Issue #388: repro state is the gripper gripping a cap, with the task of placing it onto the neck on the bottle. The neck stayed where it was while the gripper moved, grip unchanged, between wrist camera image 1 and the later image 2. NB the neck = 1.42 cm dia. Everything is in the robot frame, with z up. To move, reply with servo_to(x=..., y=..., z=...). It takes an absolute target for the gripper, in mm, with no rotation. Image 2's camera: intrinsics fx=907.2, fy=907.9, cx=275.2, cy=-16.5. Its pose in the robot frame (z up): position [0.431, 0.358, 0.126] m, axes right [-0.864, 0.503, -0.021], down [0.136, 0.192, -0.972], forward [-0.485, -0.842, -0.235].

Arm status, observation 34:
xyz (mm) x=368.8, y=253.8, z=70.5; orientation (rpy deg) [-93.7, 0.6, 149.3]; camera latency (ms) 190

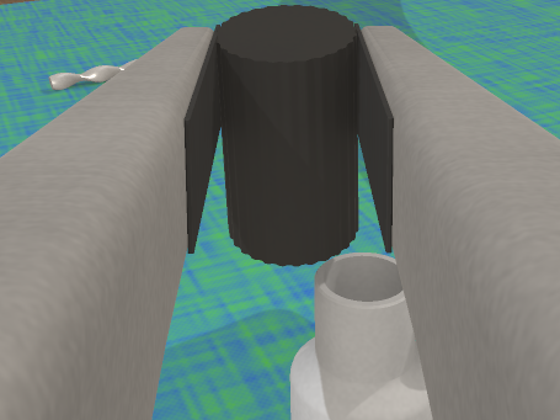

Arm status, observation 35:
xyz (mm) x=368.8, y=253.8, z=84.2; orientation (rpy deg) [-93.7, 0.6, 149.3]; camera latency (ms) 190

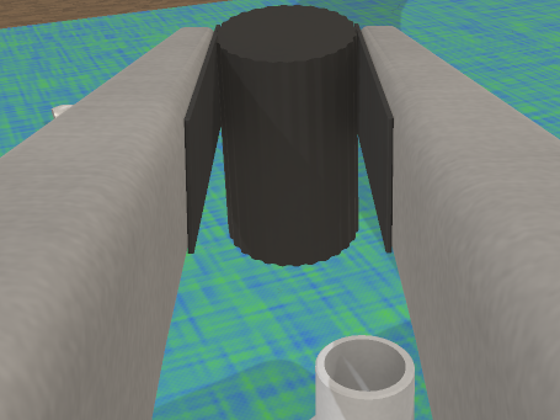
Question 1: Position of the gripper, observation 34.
x=368.8, y=253.8, z=70.5
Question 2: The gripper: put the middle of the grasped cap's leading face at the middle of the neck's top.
servo_to(x=363.6, y=264.3, z=65.6)
